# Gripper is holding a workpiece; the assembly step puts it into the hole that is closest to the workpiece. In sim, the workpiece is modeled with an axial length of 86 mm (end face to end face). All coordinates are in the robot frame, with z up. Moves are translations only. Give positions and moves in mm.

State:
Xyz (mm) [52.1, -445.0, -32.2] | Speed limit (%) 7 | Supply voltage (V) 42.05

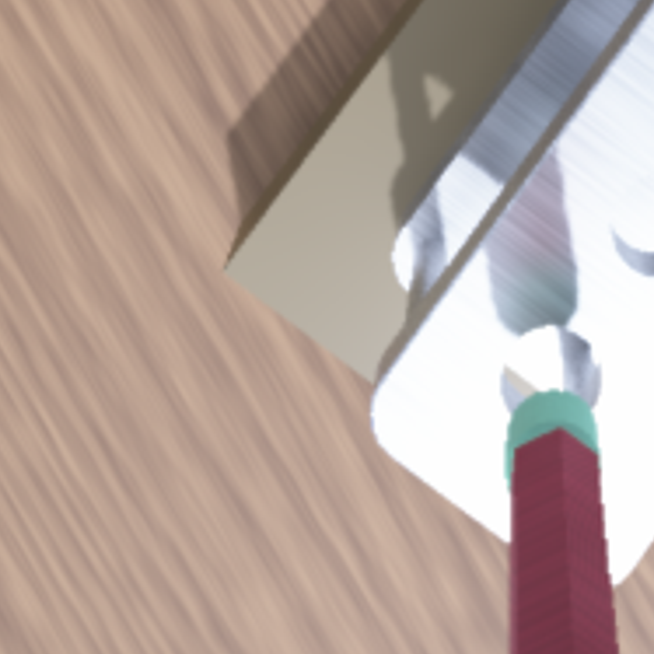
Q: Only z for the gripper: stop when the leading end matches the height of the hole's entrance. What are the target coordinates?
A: [52.1, -445.0, -43.2]

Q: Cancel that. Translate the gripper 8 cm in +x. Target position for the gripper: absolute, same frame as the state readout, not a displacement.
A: [132.1, -445.0, -32.2]

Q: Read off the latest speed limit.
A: 7%
